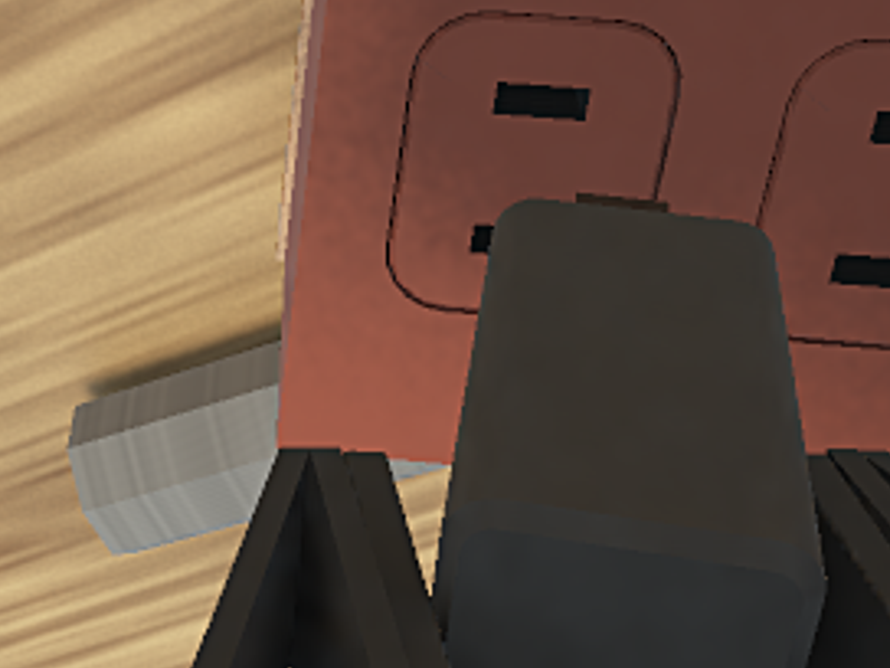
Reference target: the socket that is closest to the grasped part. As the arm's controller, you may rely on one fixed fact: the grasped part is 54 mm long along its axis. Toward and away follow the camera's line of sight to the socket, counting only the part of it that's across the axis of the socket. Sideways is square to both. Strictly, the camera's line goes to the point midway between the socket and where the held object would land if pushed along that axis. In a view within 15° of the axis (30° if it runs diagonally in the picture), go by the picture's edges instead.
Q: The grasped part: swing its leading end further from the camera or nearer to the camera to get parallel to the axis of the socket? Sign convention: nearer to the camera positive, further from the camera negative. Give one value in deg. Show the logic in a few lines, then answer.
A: Leading end at (606, 286)
30 mm back along its center line: (597, 500)
If it were straight, that would be at (674, 510)
The difference has a component of 25.5 px nearer to the camera
At about 14.29 px/mm, that's 25.5 / 14.29 = 1.8 mm
Its rear end leans asin(1.8 / 30) = 3° that way, so its leading end points further from the camera
So: 3
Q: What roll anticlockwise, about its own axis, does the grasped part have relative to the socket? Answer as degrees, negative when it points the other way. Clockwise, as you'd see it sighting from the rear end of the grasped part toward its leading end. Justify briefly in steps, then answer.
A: Across its leading end, its midline runs from (561, 280) to (651, 291)
Matched to the socket, that would run from (561, 279) to (650, 292)
So it's rolled about 1° anticlockwise
So: 1
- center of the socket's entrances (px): (528, 173)
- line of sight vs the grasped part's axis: 25 degrees
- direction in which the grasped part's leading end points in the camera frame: [0.27, -0.49, 0.83]
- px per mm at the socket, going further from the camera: 10.9
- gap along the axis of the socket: 23.6 mm
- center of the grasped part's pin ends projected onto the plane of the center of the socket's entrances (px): (568, 163)
